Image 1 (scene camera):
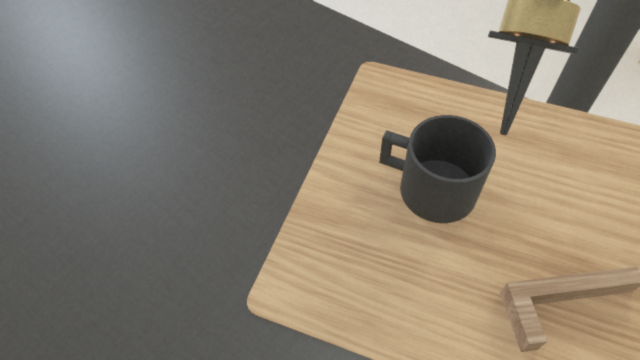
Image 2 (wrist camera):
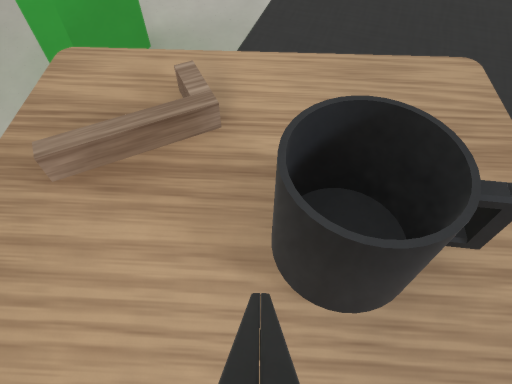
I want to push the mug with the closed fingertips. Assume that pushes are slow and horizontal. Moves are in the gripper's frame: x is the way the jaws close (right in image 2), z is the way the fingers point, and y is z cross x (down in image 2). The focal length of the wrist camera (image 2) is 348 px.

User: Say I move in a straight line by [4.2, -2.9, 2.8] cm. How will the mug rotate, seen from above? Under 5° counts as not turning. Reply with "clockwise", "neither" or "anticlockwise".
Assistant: neither

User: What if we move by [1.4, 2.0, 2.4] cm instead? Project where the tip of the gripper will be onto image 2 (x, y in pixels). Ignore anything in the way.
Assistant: [290, 316]

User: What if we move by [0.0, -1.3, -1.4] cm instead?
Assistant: [260, 280]

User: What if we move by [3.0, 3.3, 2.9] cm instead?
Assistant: [320, 335]

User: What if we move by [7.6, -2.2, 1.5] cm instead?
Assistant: [438, 238]

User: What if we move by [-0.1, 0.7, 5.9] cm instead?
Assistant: [258, 262]

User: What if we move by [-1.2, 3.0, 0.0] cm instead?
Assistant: [229, 366]

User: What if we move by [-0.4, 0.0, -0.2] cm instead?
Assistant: [250, 299]
